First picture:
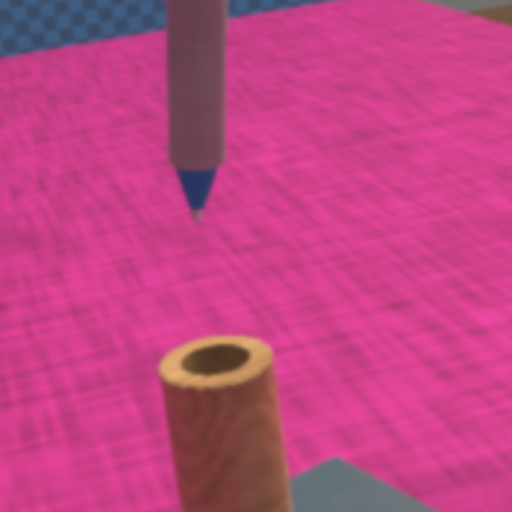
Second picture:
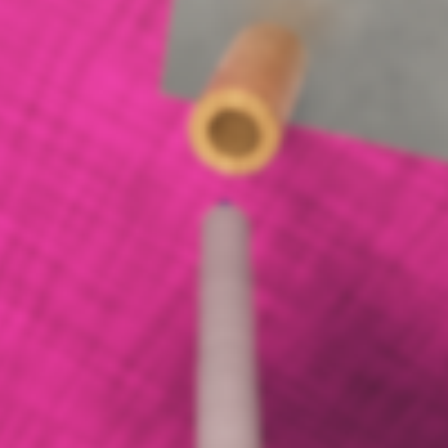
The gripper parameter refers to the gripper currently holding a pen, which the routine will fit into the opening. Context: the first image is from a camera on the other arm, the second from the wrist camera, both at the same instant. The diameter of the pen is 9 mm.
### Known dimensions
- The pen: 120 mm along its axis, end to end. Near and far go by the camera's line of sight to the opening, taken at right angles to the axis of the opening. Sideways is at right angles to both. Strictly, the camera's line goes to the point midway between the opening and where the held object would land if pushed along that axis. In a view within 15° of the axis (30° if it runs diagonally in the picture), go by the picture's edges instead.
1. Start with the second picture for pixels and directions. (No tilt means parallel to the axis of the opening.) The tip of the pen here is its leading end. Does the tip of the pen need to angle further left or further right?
Further right
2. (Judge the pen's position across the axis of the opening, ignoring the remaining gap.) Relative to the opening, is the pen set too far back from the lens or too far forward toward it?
Too far back from the lens, 1.2 mm.
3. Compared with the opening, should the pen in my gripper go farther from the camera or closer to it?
It should go closer to the camera.
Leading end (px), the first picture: [196, 221]
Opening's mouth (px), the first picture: [215, 359]
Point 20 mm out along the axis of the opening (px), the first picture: [199, 248]
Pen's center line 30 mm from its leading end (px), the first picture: [196, 43]
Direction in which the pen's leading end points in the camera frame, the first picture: [-0.01, 0.91, 0.42]
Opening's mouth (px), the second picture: [233, 133]
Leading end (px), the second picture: [225, 199]
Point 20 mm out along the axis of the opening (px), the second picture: [214, 173]
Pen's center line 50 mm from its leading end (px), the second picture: [227, 344]
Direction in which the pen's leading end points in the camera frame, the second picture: [-0.01, -0.59, 0.81]
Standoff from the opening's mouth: 26.1 mm
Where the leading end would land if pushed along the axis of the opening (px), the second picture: [248, 145]
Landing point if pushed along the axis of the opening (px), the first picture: [217, 370]
